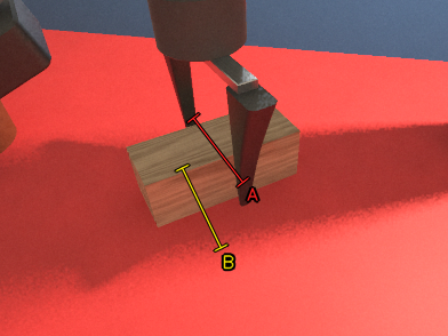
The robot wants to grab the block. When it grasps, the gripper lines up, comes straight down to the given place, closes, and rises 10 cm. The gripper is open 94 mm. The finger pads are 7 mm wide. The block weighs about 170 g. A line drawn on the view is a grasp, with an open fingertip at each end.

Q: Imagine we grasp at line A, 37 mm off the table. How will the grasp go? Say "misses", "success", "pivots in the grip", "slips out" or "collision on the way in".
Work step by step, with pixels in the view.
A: Open fingertips: [193, 118] and [242, 182]
Way in: clear.
The fingers overlap it by 8 mm from their tips.
Width at the pads: 49 mm
Once gripped, the pads press on it head-on.
Weight: about 170 g
Center of mass: [216, 161], 3 mm horizontally from the middle of where it's gripped
The pads can hold that.
Answer: success
